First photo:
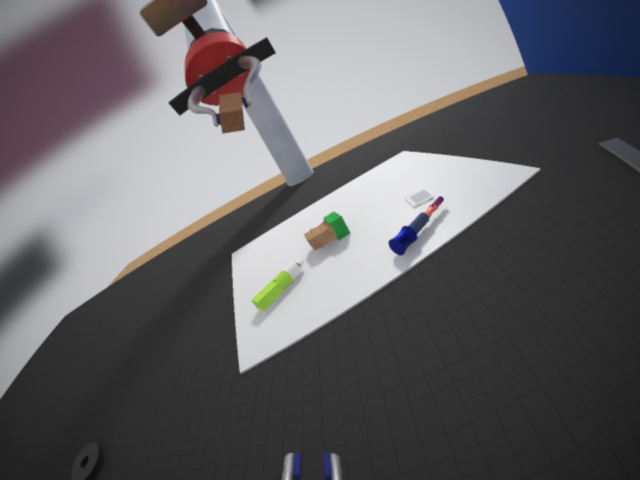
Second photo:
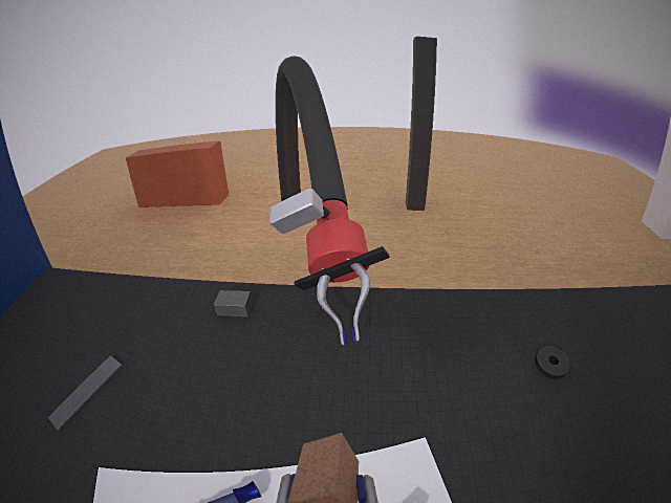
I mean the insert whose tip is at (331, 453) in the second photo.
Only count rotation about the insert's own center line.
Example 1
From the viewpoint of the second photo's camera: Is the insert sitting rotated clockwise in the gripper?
No
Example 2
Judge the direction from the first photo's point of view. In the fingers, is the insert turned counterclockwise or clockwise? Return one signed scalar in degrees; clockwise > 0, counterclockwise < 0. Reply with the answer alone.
26
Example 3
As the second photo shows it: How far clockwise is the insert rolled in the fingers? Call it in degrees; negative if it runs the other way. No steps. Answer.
-26
